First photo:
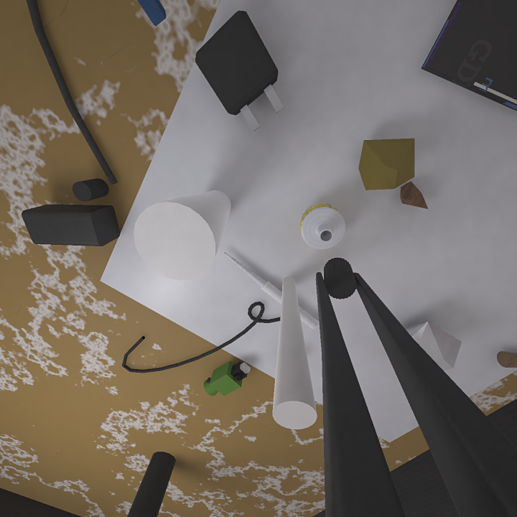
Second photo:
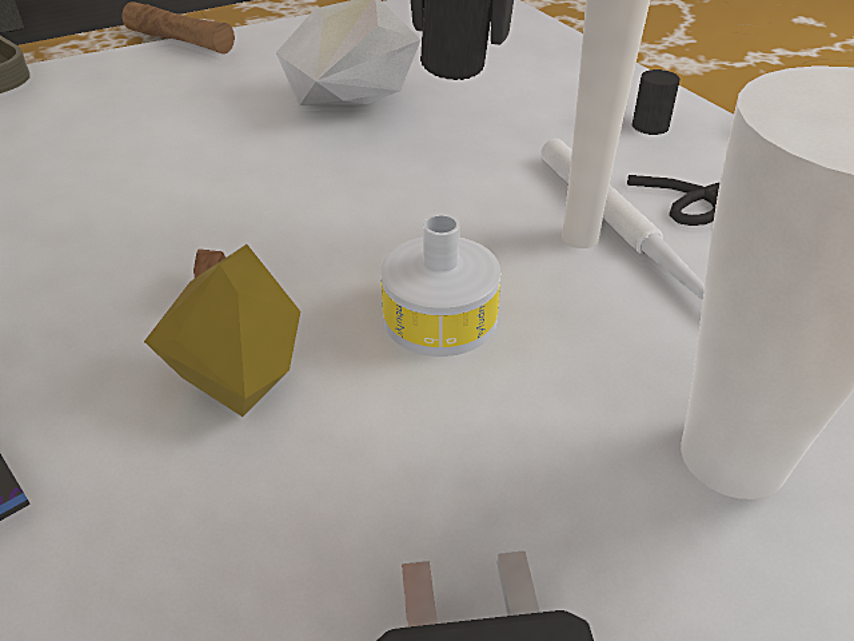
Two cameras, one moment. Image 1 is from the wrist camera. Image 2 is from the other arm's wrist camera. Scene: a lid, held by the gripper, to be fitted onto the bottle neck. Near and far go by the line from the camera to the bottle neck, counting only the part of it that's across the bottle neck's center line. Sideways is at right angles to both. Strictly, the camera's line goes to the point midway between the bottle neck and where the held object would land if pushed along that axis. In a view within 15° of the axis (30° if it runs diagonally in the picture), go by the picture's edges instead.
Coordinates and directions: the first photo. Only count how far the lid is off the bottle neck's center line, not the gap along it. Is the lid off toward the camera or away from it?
away

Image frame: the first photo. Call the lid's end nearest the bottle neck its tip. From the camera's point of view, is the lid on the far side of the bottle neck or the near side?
The far side

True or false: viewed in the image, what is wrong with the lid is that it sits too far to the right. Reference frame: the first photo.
False

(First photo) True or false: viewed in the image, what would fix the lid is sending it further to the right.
True

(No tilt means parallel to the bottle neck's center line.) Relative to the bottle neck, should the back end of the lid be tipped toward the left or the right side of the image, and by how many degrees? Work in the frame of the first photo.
Toward the right side, 4 degrees

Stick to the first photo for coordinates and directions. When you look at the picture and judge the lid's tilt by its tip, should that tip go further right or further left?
The tip should go further left.

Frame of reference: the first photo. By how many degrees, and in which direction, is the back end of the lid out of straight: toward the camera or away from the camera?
10°, toward the camera

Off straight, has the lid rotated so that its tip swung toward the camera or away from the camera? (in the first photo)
Away from the camera

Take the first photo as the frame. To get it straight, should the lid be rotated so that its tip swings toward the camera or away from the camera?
Toward the camera
